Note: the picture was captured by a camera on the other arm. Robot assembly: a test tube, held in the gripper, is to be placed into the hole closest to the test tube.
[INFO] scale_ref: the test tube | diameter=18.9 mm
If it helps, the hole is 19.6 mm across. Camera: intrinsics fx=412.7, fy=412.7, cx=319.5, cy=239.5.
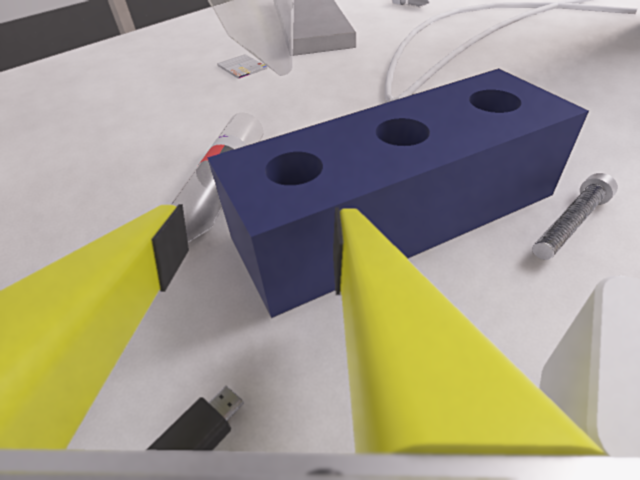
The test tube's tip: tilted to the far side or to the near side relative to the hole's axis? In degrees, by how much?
12.3 degrees to the far side
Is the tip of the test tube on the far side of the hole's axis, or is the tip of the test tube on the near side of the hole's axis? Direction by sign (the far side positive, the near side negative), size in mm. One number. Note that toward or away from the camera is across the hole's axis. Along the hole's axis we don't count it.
+3.6
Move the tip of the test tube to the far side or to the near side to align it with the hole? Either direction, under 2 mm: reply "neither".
near side
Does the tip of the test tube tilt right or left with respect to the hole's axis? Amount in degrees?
16.5 degrees right
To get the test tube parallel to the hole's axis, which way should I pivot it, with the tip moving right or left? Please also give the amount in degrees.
16.5 degrees left
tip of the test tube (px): [284, 70]
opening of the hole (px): [294, 167]
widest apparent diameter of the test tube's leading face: 16 px
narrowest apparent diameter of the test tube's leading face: 10 px
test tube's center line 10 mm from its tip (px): [270, 39]
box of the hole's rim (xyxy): [264, 151, 323, 185]
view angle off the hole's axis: 55.4 degrees
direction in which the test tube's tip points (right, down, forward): [0.32, 0.48, 0.82]
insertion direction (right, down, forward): [0.06, 0.71, 0.70]
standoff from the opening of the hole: 31.4 mm
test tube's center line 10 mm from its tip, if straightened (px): [280, 33]
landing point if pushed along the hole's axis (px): [295, 161]
